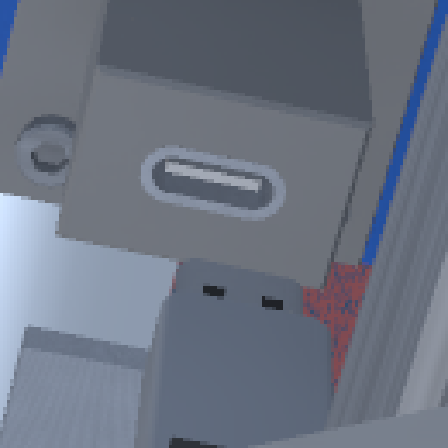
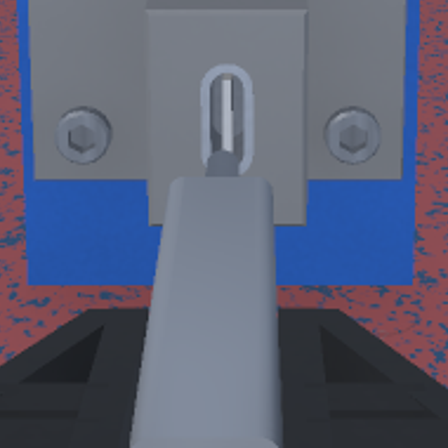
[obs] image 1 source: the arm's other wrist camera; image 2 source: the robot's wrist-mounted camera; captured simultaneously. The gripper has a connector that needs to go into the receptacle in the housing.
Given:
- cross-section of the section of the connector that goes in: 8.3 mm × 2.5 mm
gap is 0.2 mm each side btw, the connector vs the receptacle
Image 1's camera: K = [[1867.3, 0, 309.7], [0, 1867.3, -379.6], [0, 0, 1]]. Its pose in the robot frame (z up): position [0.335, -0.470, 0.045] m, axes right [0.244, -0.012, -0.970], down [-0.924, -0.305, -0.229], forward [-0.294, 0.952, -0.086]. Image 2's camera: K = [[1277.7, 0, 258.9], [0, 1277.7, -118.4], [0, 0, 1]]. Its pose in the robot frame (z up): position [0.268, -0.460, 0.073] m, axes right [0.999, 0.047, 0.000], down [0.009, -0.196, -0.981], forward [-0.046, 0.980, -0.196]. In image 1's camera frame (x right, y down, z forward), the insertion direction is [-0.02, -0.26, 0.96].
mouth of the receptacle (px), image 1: (213, 183)
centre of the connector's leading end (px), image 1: (239, 283)
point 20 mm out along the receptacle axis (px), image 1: (203, 371)
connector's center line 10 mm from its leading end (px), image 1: (235, 385)
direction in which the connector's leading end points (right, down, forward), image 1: [-0.01, -0.25, 0.97]
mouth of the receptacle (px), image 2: (227, 121)
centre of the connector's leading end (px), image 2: (223, 199)
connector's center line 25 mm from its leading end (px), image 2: (213, 385)
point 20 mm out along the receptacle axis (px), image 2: (219, 231)
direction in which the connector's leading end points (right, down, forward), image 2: [-0.01, -0.18, 0.98]
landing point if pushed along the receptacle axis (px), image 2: (226, 144)
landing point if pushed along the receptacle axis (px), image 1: (241, 189)

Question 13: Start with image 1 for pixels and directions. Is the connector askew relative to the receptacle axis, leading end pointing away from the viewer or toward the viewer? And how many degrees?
0 degrees

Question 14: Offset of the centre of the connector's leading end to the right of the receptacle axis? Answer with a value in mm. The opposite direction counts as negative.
2.0

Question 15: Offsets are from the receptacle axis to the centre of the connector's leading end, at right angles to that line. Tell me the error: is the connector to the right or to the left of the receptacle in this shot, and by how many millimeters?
To the right, 2.0 millimeters

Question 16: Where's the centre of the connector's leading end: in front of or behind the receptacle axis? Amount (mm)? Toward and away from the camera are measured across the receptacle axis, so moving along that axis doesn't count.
behind, 0.5 mm

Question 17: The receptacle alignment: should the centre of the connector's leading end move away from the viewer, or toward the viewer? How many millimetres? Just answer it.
toward, 0.5 mm

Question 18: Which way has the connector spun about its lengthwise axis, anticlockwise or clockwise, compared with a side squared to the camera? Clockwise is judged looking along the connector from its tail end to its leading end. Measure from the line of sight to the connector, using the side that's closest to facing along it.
clockwise

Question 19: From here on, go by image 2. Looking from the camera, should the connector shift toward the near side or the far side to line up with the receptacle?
Near side
